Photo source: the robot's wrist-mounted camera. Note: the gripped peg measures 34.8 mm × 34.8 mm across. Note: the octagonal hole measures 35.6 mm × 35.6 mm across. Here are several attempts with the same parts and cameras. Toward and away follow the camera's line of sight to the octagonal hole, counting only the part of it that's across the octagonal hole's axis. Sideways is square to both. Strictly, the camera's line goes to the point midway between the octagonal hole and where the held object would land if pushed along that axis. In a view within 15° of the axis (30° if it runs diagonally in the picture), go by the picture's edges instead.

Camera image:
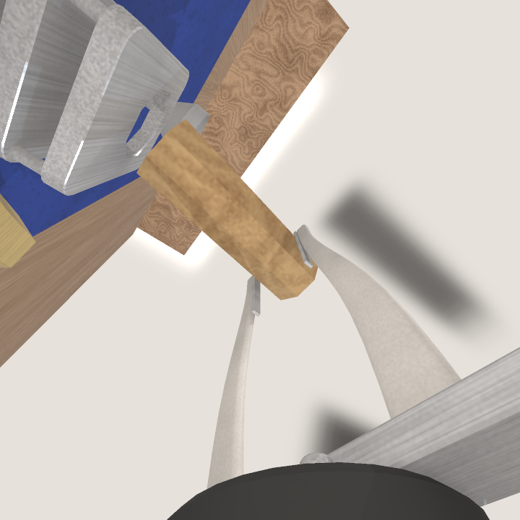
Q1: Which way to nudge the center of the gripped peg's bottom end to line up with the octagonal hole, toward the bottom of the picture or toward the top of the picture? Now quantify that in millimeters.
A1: Up, 4.4 mm
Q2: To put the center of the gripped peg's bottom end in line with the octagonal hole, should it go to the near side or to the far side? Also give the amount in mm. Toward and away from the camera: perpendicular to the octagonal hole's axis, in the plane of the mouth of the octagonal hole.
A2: Far side, 5.1 mm
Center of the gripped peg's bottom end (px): (162, 147)
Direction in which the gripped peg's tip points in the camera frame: [-0.68, -0.63, -0.38]
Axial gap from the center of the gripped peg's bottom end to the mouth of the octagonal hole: 11.5 mm

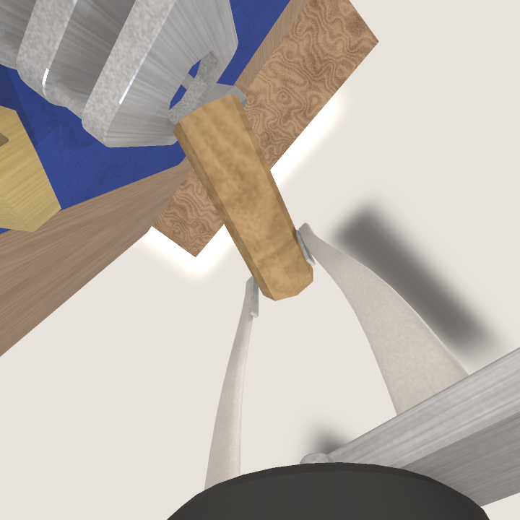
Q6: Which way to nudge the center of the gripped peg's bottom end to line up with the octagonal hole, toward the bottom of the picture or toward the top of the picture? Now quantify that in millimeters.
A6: Up, 3.0 mm
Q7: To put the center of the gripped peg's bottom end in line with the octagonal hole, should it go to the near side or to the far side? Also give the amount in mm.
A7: Near side, 5.5 mm
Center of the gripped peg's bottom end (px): (205, 114)
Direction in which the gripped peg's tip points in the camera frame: [-0.43, -0.82, -0.37]
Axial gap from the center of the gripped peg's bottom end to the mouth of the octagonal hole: 8.8 mm

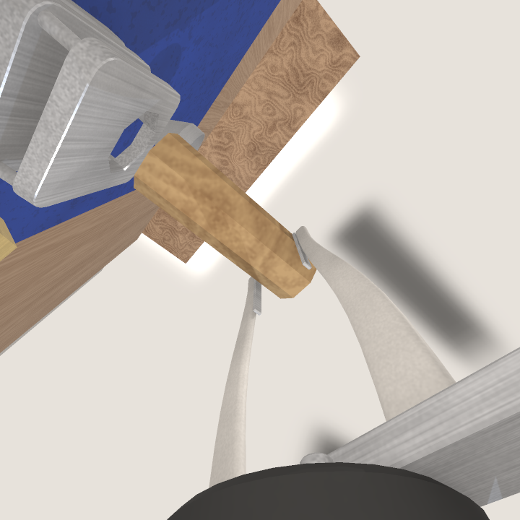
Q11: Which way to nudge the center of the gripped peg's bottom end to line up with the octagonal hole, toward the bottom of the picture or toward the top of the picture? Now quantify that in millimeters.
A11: 0.0 mm
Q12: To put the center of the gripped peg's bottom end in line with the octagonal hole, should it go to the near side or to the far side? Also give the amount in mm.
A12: 0.0 mm
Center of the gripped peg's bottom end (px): (155, 160)
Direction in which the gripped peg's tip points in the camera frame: [-0.75, -0.59, -0.29]
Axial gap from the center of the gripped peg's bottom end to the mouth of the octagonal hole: 12.5 mm

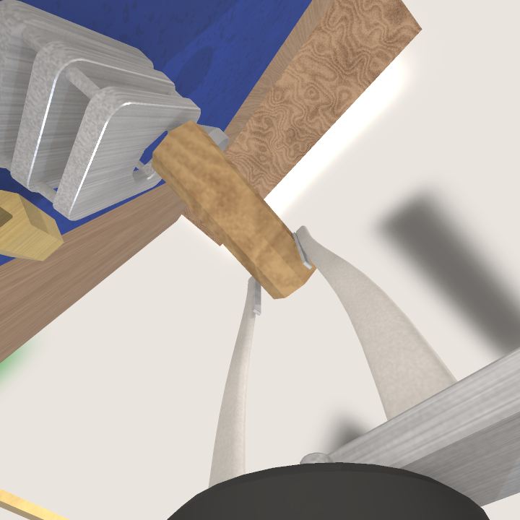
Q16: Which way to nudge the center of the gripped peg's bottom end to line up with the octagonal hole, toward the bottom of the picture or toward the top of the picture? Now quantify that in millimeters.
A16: Down, 12.2 mm
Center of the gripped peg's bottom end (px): (176, 145)
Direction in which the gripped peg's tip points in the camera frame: [-0.66, -0.73, -0.16]
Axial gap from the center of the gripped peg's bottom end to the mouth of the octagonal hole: 3.6 mm

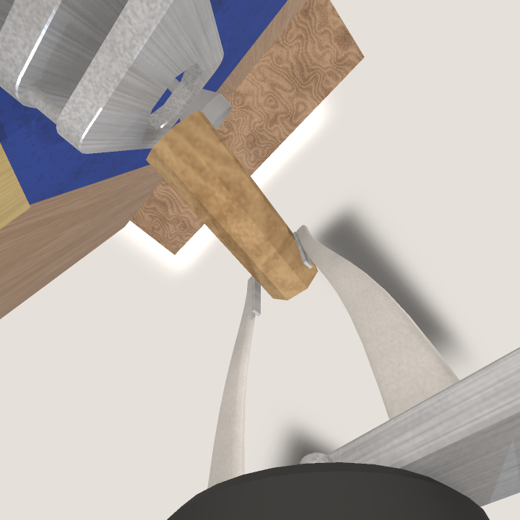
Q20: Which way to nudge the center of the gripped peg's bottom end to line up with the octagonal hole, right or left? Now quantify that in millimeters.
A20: Right, 12.1 mm
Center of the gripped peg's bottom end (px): (174, 135)
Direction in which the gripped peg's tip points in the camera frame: [-0.60, -0.70, -0.38]
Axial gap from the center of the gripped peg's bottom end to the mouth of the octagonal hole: 8.8 mm

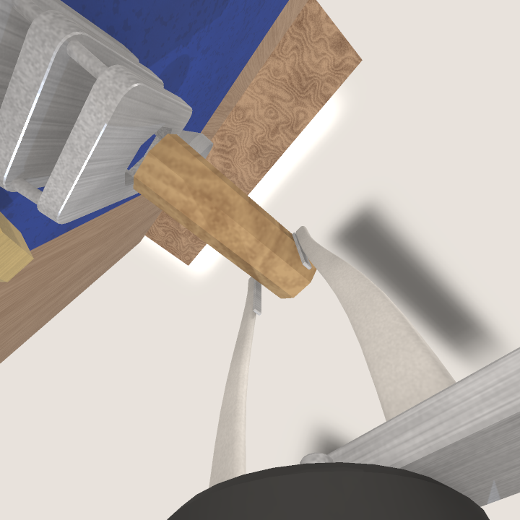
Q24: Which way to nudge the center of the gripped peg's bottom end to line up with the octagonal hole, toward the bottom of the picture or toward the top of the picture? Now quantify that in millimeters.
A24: Down, 0.4 mm
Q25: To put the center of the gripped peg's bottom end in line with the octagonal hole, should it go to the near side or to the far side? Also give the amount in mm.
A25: Far side, 0.1 mm
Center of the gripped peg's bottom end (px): (155, 161)
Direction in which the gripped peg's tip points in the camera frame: [-0.76, -0.59, -0.28]
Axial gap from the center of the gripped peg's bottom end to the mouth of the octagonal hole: 3.6 mm

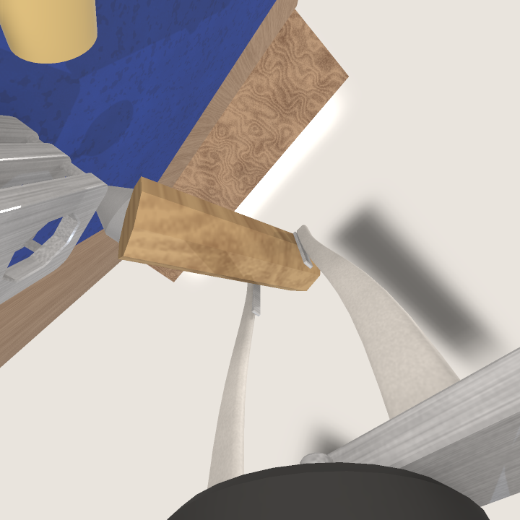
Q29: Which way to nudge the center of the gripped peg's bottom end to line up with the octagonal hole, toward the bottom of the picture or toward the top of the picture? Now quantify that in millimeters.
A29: Down, 29.4 mm
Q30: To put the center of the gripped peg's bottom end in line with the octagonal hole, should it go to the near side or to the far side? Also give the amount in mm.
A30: Far side, 18.9 mm
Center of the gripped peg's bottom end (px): (129, 218)
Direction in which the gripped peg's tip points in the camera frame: [-0.79, -0.20, -0.58]
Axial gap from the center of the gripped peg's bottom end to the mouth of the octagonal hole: 20.9 mm

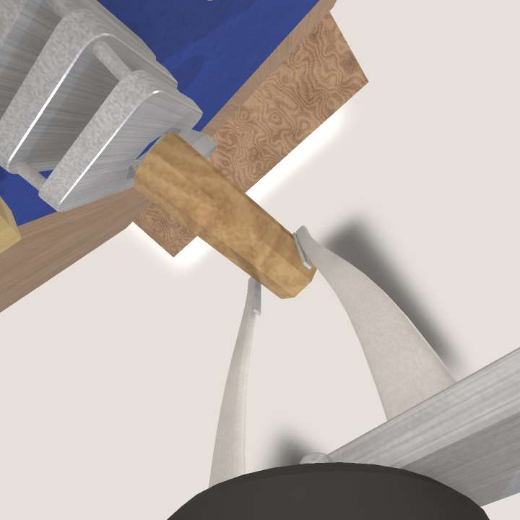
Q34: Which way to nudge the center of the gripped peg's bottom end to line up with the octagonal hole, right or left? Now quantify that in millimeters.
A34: Right, 1.9 mm
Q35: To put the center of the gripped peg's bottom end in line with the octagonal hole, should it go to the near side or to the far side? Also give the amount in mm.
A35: Far side, 1.6 mm
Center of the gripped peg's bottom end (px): (155, 160)
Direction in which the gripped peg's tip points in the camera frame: [-0.75, -0.59, -0.29]
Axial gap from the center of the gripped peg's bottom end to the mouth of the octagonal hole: 3.1 mm
